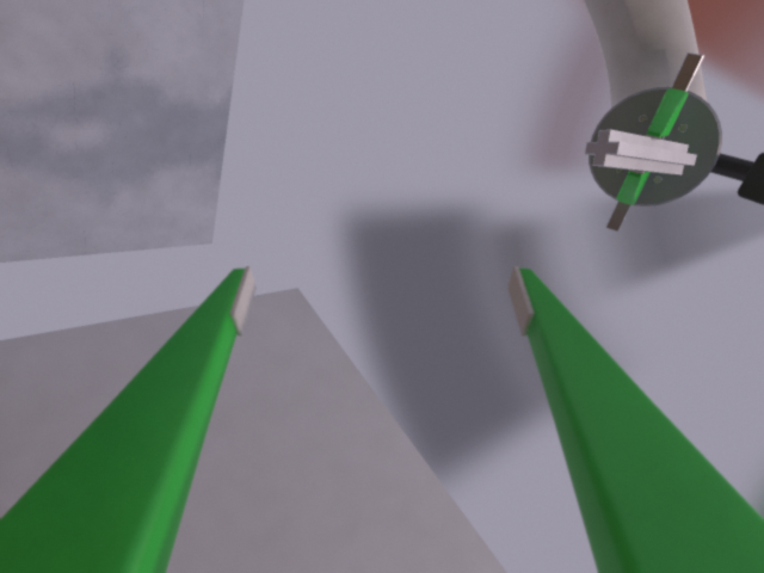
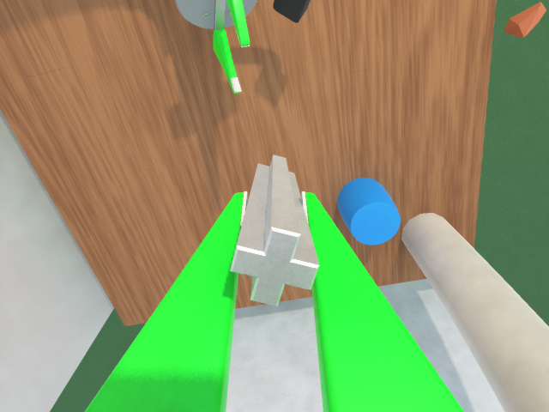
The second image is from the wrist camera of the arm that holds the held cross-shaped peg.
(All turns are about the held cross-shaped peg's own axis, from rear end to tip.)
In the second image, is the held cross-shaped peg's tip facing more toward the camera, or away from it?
away

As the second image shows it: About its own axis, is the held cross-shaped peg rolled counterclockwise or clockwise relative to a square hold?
clockwise

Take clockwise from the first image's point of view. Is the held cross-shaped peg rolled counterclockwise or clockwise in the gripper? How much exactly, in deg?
15° counterclockwise
